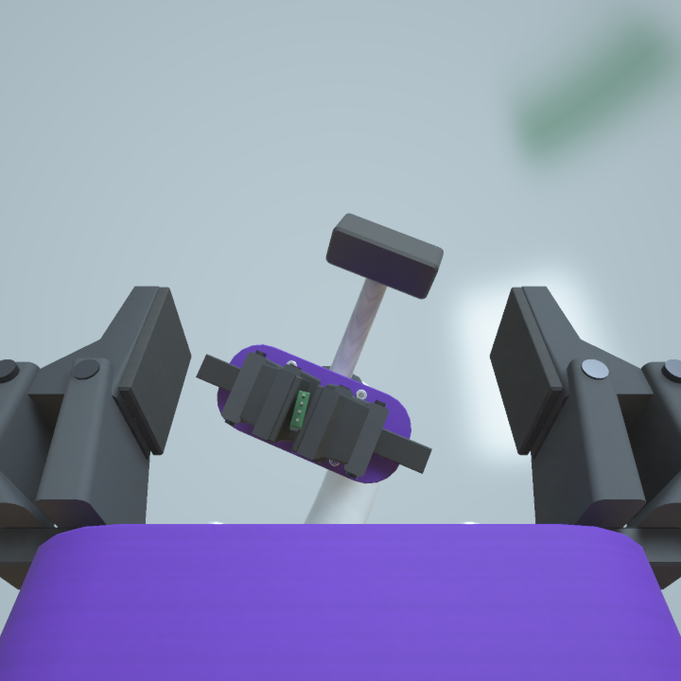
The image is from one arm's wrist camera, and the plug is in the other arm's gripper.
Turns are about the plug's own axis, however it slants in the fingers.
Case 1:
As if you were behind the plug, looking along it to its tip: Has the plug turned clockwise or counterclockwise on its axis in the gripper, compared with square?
clockwise
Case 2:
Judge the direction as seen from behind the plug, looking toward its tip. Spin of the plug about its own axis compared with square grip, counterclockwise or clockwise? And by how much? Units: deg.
clockwise, 9 degrees
